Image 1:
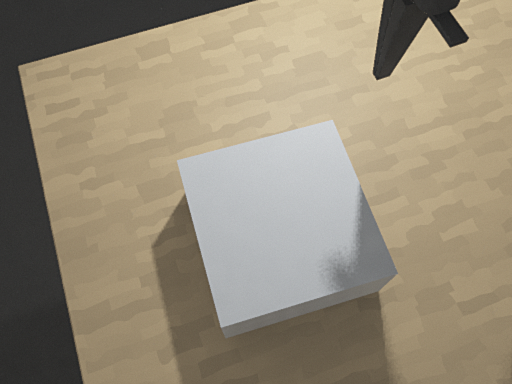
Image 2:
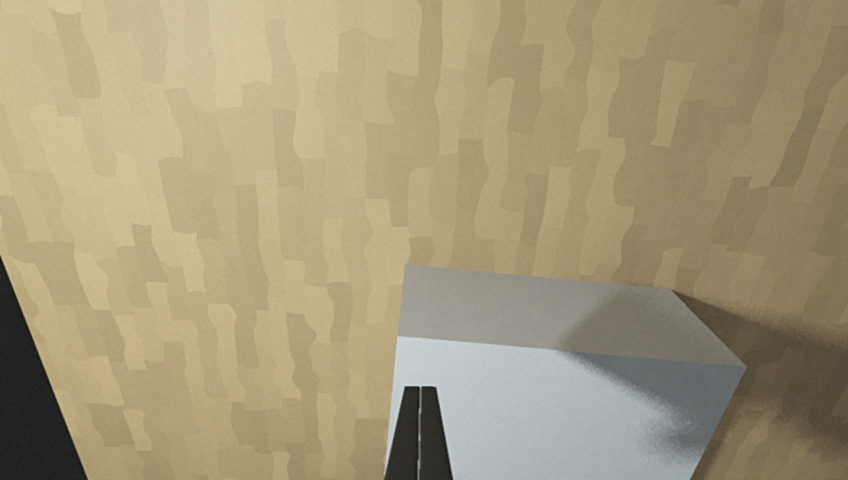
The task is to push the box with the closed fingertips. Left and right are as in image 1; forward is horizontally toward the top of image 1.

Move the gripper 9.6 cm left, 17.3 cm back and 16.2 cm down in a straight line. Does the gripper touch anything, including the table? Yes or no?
Yes
